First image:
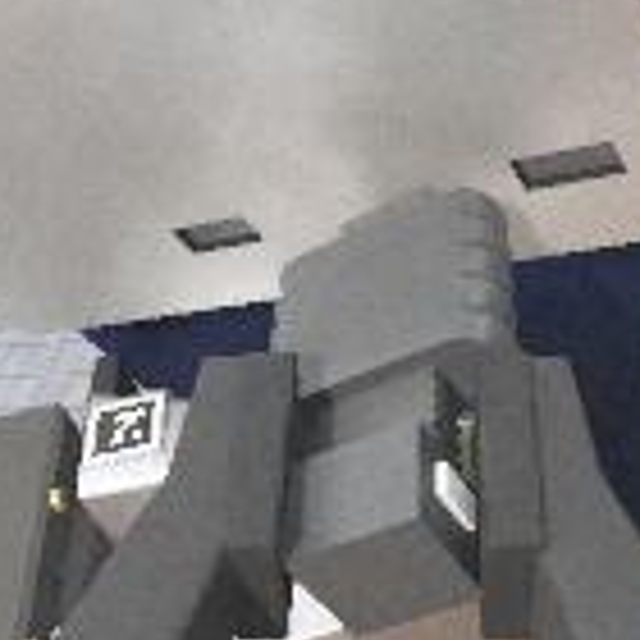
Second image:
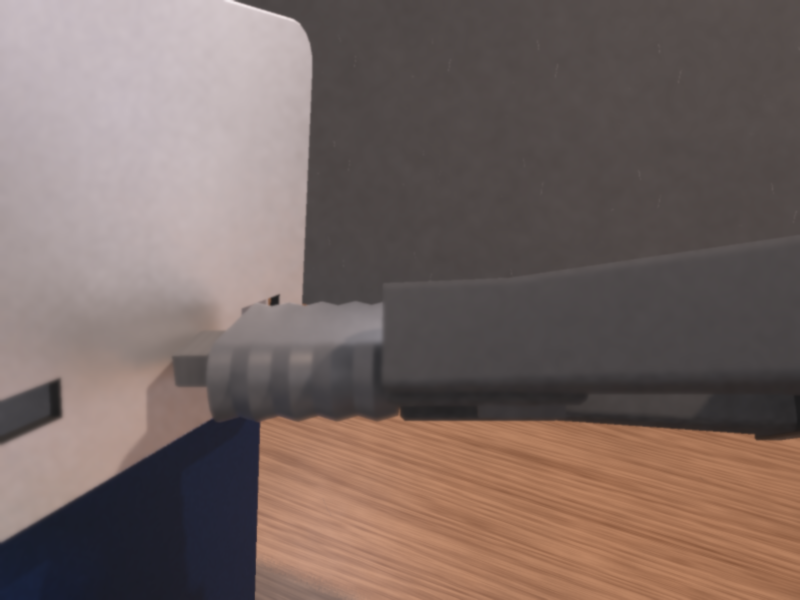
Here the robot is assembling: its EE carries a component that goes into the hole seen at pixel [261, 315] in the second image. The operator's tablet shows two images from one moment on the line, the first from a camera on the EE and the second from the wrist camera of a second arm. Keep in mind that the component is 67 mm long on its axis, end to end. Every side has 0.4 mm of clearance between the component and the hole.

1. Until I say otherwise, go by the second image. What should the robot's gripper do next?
Tilt the component's tail end 12° down in the image and 14° closer to the camera, pivoting on its tip. Move the component 11 mm up in the image and 27 mm farther from the camera. Then guide it straight in.
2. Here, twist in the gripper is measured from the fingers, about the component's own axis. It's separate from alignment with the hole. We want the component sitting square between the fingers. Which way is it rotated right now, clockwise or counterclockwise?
Right now it's rotated counterclockwise, by 29°.
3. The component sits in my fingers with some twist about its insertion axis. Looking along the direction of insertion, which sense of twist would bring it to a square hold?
Clockwise
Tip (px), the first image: x=392, y=217
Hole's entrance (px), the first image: x=567, y=167
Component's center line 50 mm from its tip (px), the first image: x=387, y=465
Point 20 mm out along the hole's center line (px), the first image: x=545, y=278
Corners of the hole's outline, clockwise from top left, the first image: x=507, y=161, x=611, y=140, x=628, y=172, x=526, y=191
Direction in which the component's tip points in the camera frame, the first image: [0.00, -0.70, 0.72]
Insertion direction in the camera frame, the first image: [0.21, -0.83, 0.52]
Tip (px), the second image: x=187, y=357
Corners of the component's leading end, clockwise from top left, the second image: x=171, y=355, x=199, y=331, x=202, y=358, x=175, y=385
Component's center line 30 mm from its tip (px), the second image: x=349, y=356
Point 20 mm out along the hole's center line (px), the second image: x=342, y=330
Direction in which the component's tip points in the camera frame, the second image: [-1.00, 0.02, 0.08]
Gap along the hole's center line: 3 mm
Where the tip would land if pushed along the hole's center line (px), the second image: x=176, y=354
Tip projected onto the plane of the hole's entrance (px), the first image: x=395, y=205
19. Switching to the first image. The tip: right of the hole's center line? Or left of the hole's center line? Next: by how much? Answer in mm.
Left, 23 mm
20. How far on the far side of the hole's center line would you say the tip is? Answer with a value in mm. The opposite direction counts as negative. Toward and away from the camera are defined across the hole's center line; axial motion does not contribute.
17
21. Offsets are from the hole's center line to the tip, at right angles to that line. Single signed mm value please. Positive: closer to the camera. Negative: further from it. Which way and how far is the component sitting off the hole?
-17
